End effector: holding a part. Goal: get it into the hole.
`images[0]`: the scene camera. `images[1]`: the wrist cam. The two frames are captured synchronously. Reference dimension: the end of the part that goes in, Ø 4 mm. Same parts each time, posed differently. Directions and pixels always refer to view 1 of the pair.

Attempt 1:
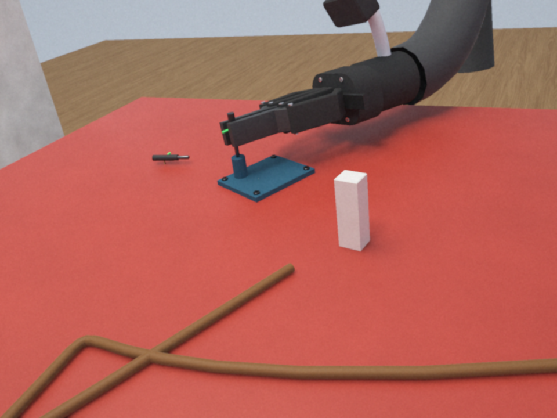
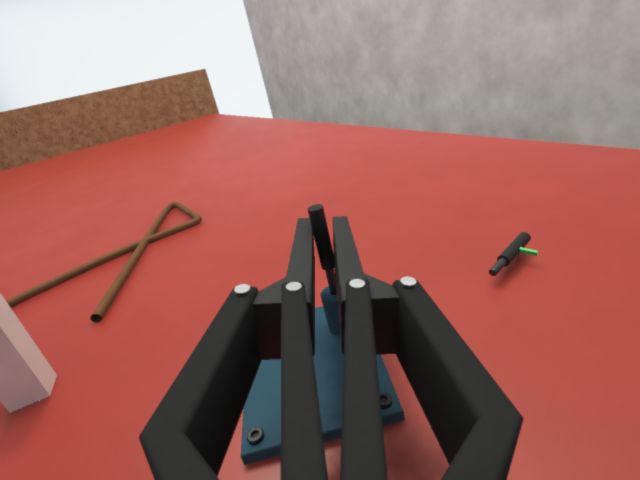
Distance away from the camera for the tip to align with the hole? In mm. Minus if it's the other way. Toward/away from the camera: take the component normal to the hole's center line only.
0.0
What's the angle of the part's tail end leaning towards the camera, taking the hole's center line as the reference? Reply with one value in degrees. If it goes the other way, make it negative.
0
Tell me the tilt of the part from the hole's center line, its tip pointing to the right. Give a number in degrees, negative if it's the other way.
0
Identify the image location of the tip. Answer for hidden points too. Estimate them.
(237, 155)
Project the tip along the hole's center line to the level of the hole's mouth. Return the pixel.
(237, 156)
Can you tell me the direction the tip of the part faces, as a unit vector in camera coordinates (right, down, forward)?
[0.12, 0.87, 0.48]

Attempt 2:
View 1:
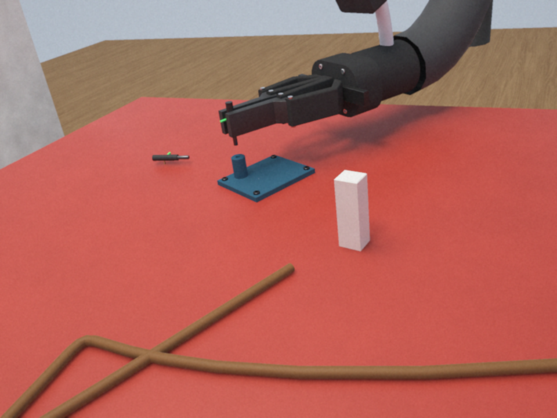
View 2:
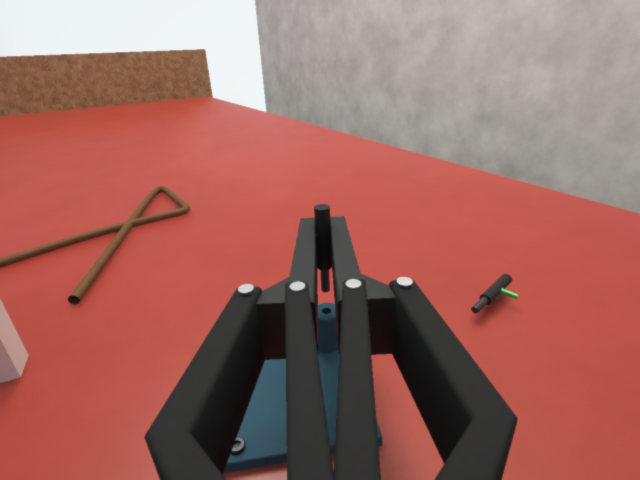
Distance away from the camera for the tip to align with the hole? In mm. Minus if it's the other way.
0.0
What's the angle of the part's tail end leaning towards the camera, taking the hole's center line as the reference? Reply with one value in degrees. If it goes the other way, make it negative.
0
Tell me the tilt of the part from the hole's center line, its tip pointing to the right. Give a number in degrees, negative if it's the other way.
0
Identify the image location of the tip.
(235, 145)
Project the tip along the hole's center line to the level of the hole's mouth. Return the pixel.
(237, 156)
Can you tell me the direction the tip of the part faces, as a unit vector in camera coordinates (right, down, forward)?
[0.12, 0.87, 0.48]

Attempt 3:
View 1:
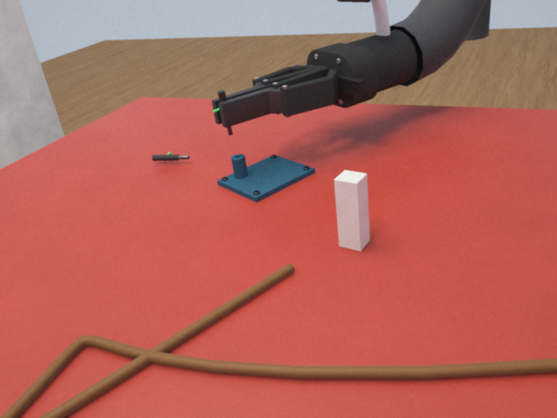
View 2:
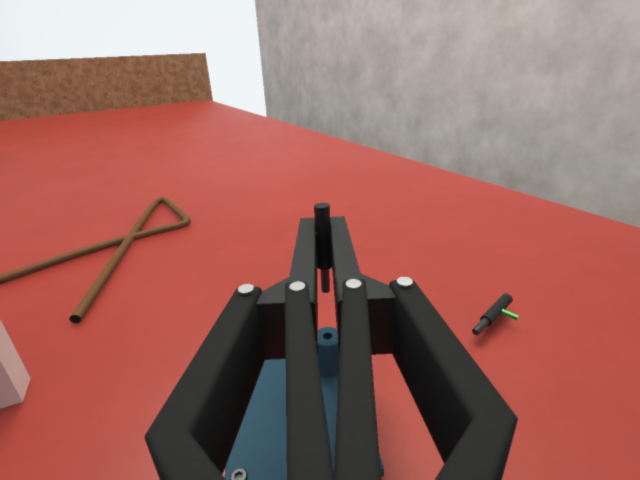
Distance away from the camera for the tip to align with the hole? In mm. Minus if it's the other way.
1.5
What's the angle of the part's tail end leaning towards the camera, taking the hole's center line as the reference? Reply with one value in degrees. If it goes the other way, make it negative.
1
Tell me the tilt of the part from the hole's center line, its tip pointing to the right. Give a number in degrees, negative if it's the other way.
3
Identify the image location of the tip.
(230, 134)
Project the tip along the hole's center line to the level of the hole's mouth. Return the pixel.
(234, 157)
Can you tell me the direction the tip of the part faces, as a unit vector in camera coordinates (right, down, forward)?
[0.16, 0.85, 0.50]

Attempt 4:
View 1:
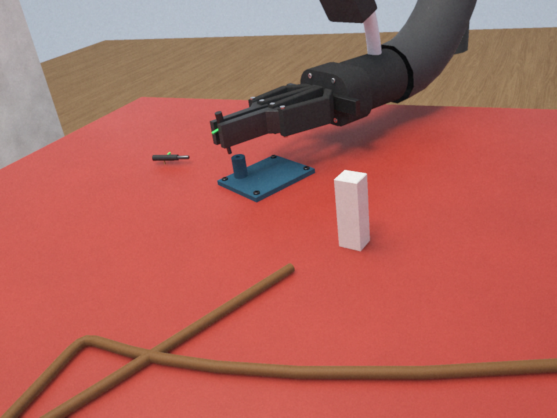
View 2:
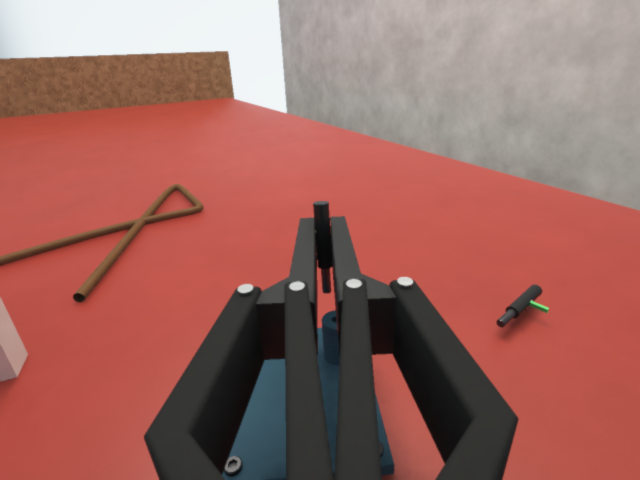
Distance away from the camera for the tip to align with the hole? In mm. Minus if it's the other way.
8.0
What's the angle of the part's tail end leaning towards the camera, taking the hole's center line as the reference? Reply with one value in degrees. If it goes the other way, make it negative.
5
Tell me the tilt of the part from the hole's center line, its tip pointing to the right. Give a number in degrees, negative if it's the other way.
6
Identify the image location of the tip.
(230, 153)
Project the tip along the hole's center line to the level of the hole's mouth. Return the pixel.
(231, 161)
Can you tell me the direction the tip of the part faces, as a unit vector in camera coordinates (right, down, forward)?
[0.20, 0.81, 0.55]

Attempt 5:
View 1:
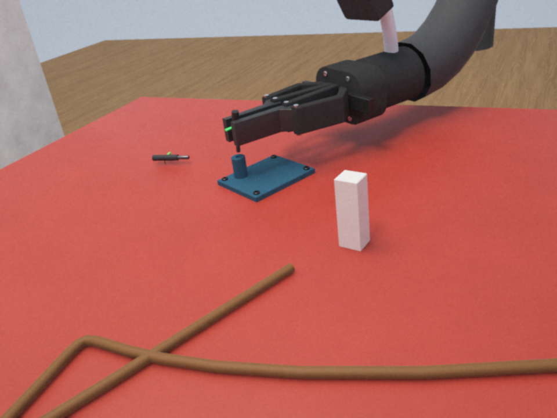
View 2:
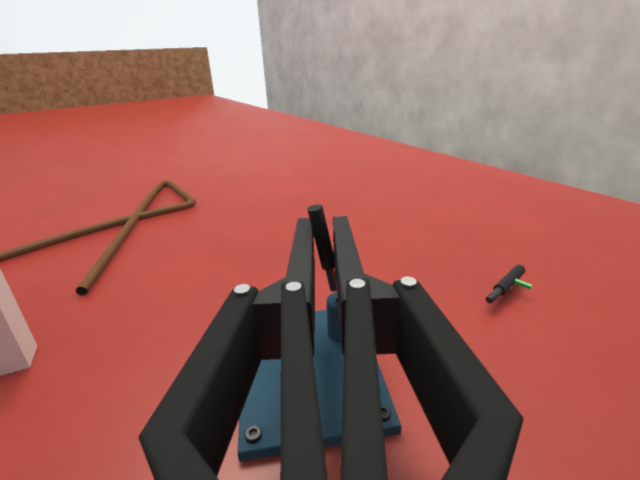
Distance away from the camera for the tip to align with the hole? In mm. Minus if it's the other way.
2.4
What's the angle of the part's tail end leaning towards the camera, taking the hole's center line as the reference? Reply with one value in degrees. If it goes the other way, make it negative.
9
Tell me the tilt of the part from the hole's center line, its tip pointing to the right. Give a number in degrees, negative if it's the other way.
-4
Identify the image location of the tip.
(238, 151)
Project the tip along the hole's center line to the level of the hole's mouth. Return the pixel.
(239, 157)
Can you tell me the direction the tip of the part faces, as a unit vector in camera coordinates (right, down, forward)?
[0.03, 0.80, 0.60]
